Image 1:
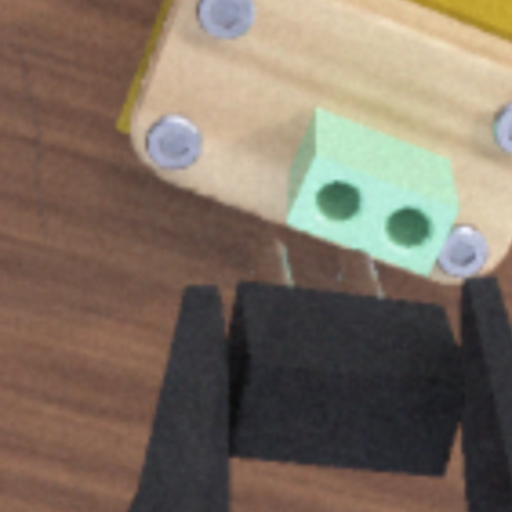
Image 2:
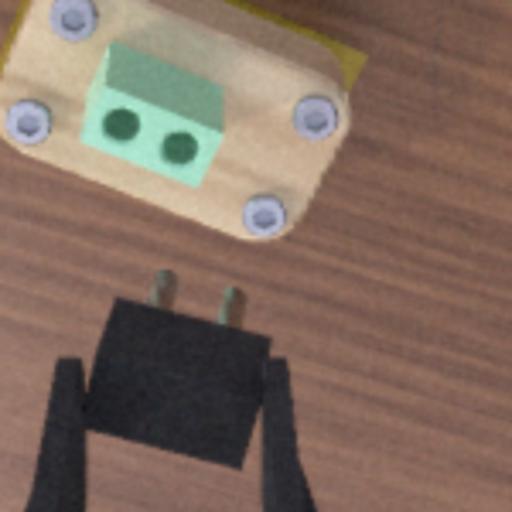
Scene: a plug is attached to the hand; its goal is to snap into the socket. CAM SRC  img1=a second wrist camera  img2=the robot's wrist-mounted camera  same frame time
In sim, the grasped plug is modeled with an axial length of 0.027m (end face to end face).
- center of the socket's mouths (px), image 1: (372,216)
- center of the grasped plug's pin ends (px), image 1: (311,258)
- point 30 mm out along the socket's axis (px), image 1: (382,342)
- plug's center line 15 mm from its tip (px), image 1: (331,341)
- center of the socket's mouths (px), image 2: (151,138)
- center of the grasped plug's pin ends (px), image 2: (200,290)
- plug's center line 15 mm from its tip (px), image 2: (184,353)
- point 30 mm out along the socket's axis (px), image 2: (144,253)
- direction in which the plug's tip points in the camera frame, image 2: [0.11, -0.44, 0.89]
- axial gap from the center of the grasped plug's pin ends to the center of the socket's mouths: 26 mm
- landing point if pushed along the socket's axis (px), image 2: (200,186)
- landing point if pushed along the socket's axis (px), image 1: (312,157)
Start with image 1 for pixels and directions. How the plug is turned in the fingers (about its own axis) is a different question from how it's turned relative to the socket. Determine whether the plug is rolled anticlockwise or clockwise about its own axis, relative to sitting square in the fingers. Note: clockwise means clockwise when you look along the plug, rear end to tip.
clockwise
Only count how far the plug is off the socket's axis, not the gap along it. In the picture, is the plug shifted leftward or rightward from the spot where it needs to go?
It's shifted leftward.
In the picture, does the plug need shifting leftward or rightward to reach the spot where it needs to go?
It needs shifting rightward.
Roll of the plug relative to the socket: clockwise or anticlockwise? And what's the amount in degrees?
11° anticlockwise
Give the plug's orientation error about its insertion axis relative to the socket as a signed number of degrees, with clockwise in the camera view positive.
-11°
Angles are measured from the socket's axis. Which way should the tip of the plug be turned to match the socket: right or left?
Right
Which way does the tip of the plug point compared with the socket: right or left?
Left
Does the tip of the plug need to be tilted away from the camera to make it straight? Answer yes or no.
yes
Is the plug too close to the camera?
Yes.
